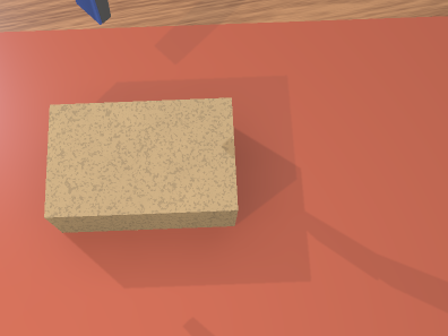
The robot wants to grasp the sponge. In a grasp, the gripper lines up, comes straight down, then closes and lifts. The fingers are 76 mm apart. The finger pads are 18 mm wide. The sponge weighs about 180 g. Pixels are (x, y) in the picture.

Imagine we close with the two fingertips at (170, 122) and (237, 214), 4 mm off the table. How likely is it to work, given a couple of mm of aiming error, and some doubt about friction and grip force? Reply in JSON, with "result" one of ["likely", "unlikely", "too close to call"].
{"result": "unlikely"}
